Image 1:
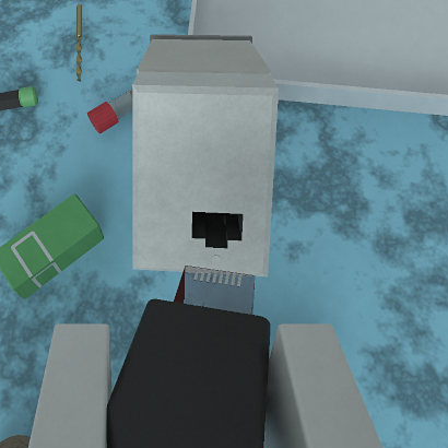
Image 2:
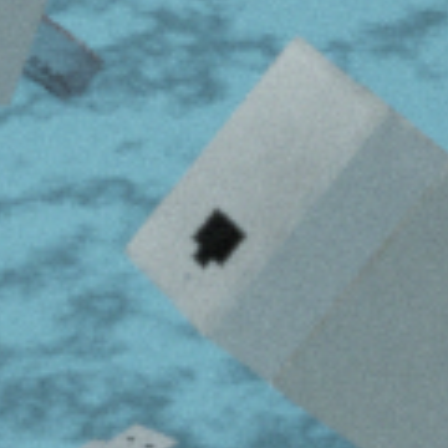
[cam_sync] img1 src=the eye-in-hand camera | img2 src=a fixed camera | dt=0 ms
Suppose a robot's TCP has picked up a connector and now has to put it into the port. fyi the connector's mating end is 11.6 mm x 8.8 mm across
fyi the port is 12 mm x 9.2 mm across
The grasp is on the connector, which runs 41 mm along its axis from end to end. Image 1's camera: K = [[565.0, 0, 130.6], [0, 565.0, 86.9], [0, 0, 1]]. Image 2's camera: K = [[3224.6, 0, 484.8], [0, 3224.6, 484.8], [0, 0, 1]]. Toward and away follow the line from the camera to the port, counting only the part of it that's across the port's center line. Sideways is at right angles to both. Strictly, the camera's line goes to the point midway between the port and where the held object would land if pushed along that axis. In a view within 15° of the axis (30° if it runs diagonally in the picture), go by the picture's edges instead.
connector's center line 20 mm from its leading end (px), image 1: (201, 373)
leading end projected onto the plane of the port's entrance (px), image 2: (247, 192)
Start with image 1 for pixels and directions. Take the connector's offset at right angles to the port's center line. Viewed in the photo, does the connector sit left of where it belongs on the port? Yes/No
Yes
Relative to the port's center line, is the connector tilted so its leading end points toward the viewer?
yes
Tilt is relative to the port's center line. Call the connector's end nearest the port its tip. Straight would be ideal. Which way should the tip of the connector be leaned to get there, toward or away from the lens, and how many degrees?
Away from the lens, 2°
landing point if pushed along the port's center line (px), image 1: (211, 192)
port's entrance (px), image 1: (217, 226)
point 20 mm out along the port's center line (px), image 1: (221, 271)
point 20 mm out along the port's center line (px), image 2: (136, 177)
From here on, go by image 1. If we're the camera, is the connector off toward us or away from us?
toward us
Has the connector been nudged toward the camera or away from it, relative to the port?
Toward it
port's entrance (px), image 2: (218, 236)
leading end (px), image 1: (219, 286)
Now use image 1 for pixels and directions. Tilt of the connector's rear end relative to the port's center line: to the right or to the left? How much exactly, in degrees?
10 deg left
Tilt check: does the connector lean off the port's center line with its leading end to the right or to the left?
right
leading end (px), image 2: (82, 70)
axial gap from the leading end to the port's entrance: 39.5 mm
